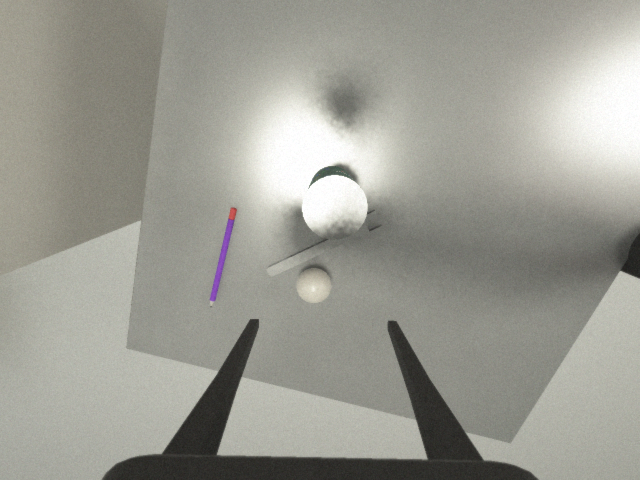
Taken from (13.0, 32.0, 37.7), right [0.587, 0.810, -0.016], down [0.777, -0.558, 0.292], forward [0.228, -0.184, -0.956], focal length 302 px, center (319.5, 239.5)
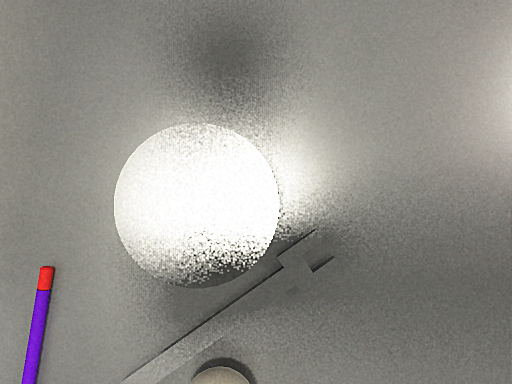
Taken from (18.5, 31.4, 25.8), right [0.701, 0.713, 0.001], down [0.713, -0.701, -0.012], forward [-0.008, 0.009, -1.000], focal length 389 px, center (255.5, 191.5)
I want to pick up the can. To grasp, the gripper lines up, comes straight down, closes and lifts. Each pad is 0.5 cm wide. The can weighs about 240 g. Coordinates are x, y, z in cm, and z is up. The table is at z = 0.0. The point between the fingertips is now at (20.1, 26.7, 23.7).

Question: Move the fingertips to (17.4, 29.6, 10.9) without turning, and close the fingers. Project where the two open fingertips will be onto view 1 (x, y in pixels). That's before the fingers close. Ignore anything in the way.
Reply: (293, 205) and (369, 206)

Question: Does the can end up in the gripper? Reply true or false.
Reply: true
